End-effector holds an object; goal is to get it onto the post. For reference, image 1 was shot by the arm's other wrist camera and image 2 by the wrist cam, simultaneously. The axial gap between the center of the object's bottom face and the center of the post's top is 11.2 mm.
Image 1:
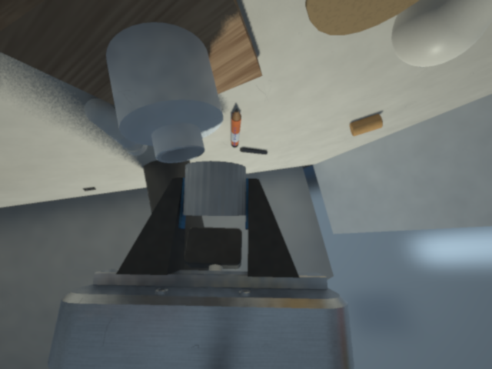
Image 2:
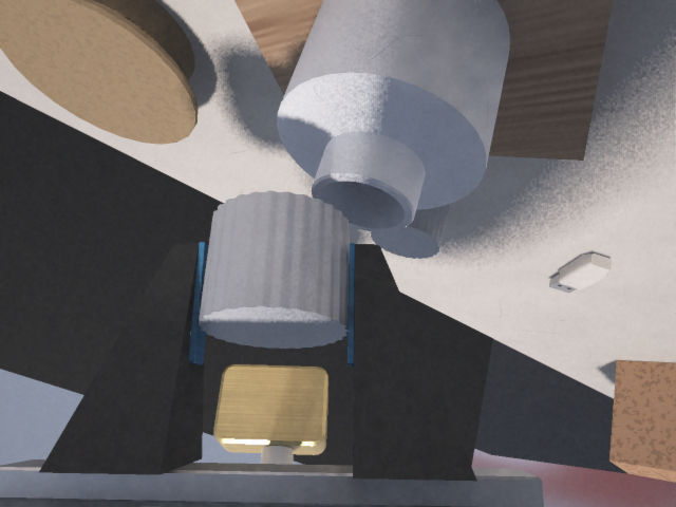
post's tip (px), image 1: (181, 155)
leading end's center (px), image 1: (216, 167)
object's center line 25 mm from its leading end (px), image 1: (215, 212)
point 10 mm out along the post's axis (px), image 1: (185, 172)
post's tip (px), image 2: (361, 206)
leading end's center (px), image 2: (281, 226)
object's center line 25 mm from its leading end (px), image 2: (274, 325)
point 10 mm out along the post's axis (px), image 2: (351, 241)
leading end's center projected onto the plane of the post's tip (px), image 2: (295, 188)
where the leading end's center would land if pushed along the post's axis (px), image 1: (211, 148)

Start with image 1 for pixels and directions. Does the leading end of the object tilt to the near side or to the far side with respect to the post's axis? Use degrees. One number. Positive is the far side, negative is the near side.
-2.6

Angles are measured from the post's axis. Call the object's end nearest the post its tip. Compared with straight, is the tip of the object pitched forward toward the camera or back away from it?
The tip is pitched forward toward the camera.

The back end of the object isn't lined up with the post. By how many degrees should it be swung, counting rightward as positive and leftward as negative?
+14.4°

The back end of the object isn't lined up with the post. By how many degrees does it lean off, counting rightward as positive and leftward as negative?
-14.4°

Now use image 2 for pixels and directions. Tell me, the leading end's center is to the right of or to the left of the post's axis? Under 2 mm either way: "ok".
left

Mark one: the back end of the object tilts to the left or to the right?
right

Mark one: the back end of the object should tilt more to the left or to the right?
left
